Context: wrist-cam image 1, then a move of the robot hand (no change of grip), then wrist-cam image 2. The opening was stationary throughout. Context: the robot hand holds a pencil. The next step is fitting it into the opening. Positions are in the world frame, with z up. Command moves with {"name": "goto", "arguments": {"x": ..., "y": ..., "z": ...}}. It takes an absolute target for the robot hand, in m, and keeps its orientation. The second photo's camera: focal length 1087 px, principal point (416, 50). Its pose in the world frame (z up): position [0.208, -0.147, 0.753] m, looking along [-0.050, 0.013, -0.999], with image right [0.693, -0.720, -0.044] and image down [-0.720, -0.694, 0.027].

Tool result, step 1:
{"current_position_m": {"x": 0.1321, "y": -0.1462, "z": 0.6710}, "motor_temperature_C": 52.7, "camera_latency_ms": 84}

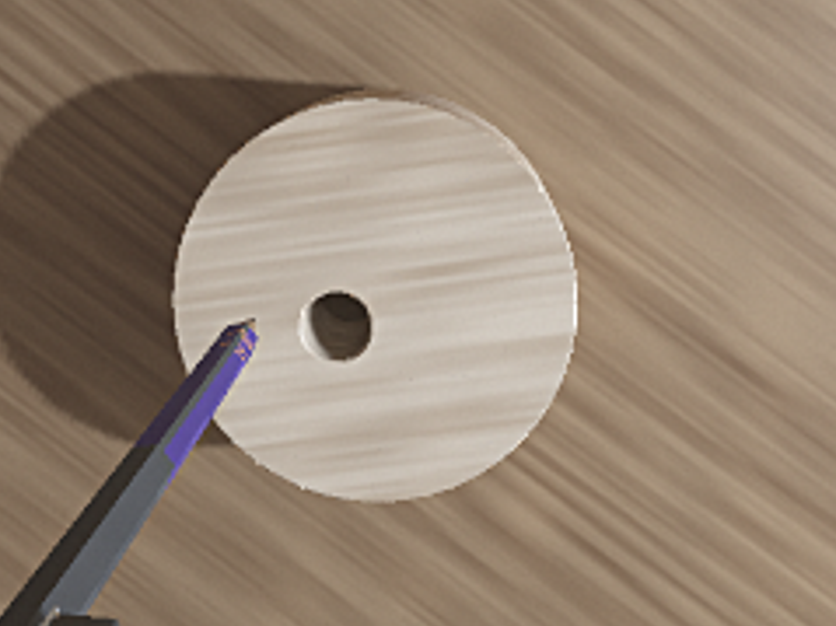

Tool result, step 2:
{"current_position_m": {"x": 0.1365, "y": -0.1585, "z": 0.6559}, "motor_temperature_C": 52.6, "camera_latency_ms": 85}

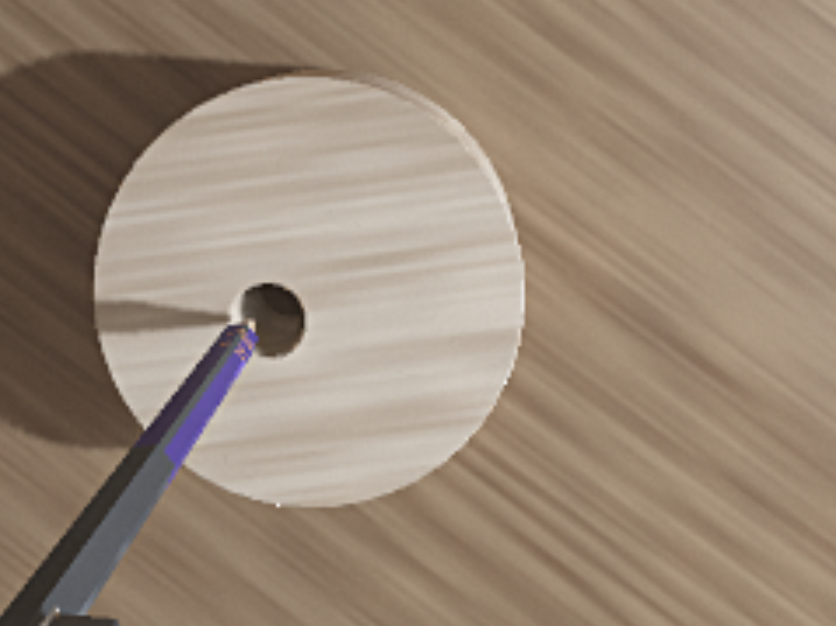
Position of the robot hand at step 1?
{"x": 0.1321, "y": -0.1462, "z": 0.6710}

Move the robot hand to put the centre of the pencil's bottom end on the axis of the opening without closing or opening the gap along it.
{"name": "goto", "arguments": {"x": 0.1382, "y": -0.1605, "z": 0.6559}}

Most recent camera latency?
85 ms
